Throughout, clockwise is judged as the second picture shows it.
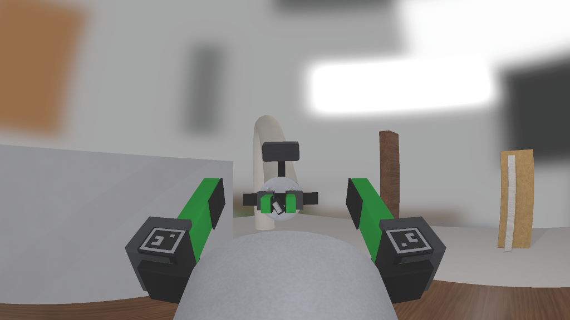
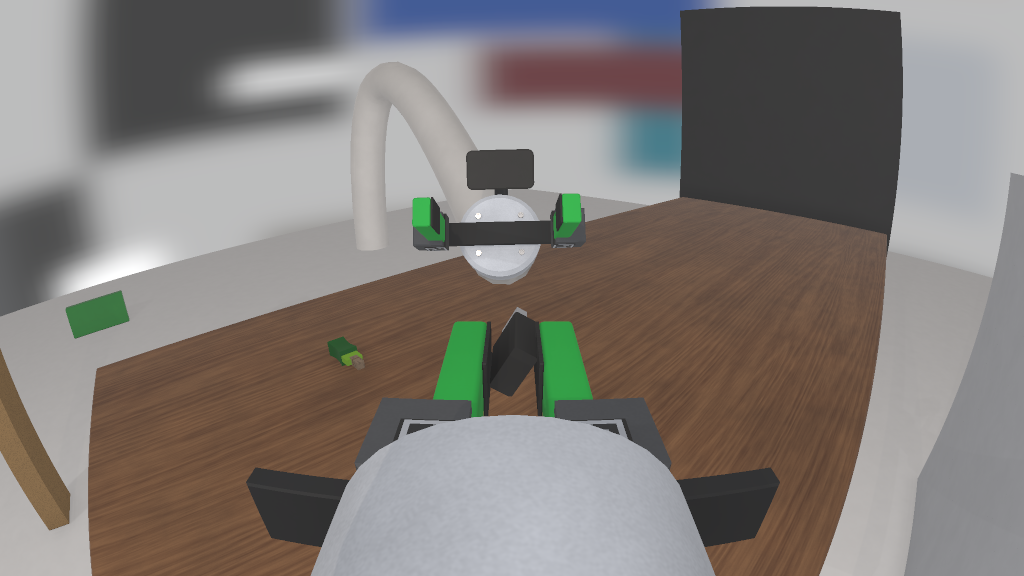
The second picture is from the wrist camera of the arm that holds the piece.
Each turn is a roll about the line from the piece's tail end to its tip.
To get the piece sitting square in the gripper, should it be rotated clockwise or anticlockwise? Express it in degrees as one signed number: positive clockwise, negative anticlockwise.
-30
